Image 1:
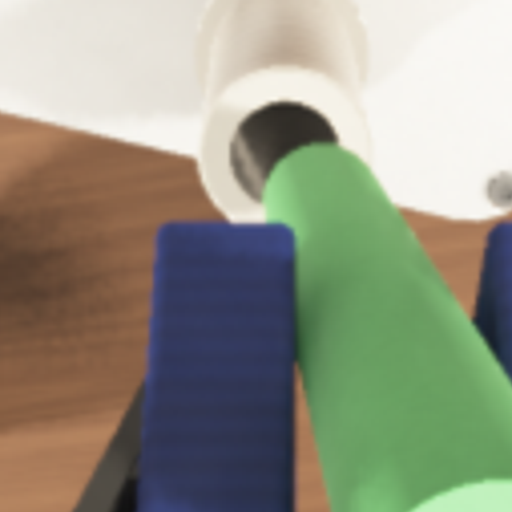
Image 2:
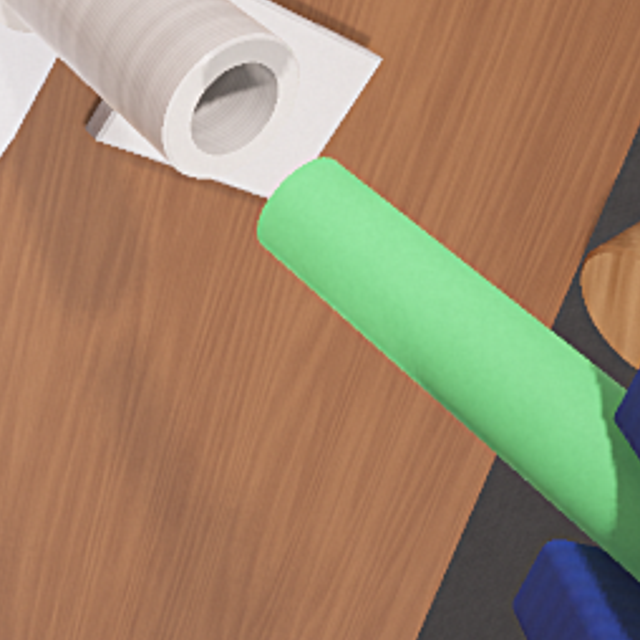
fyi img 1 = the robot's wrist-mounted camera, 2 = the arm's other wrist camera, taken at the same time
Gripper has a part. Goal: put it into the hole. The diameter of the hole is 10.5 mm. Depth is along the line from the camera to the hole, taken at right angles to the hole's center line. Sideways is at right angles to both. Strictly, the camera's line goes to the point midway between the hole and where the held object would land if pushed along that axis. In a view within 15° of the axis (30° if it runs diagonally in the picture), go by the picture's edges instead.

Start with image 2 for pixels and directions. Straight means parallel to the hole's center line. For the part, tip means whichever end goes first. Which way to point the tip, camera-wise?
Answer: Away from the camera.

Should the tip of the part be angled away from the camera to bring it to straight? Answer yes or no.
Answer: yes
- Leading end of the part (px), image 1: (322, 203)
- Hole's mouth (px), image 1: (285, 156)
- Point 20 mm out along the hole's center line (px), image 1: (288, 233)
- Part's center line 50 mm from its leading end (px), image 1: (407, 406)
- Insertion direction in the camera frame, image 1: [-0.02, -0.48, 0.88]
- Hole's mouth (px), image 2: (235, 109)
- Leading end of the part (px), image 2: (299, 203)
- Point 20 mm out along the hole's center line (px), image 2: (370, 224)
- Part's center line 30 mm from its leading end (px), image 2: (570, 430)
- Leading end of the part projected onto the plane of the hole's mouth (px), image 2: (222, 136)
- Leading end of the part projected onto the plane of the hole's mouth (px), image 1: (317, 159)

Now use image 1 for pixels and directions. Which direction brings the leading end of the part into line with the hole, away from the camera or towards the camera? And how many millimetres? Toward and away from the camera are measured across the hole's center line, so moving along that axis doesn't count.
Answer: Towards, 0.6 mm

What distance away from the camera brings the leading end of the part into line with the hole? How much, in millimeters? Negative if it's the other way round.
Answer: -0.6
